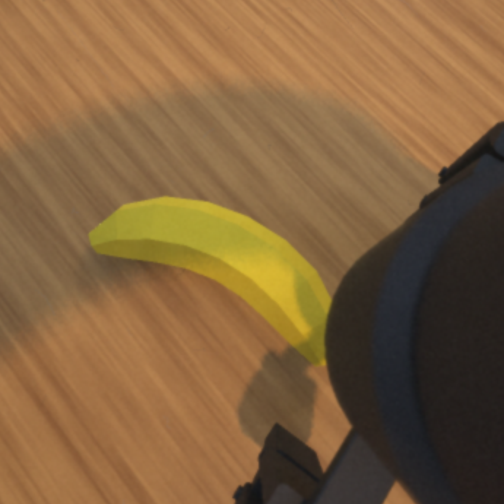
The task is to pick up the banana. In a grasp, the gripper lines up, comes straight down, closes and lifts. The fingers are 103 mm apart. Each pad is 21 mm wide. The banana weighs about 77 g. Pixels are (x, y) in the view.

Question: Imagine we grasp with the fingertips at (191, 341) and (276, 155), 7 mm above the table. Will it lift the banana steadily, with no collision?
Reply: Yes.
